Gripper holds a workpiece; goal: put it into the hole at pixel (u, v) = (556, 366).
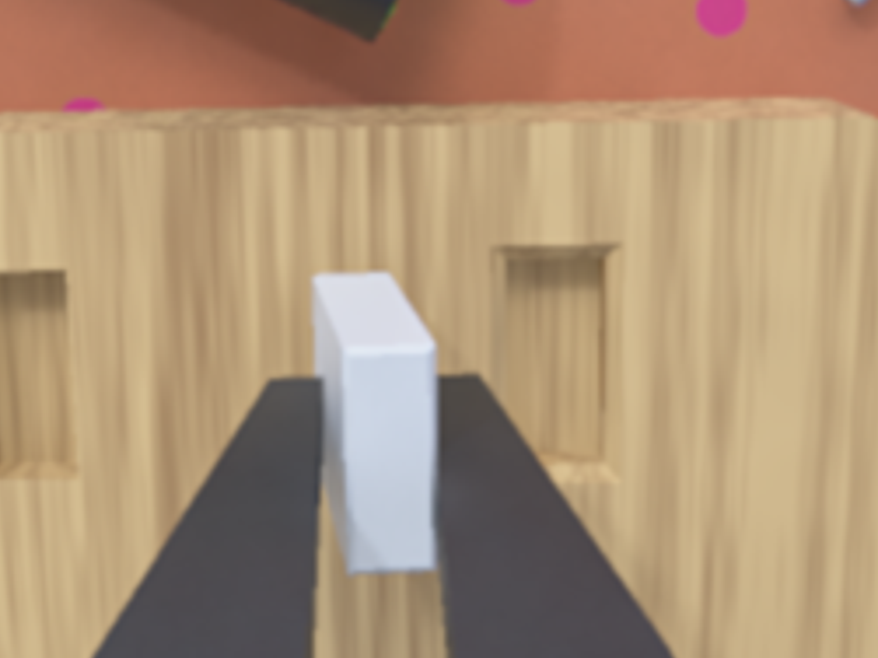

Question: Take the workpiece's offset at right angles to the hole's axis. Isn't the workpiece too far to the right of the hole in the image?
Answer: No

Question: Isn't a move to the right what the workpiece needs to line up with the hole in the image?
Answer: Yes

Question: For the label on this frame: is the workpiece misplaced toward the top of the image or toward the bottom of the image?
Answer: Top

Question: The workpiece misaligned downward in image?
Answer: No

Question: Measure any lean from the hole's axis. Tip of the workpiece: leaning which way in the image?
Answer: Left

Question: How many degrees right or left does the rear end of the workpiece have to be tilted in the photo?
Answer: 6° left.

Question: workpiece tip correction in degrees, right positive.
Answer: 6
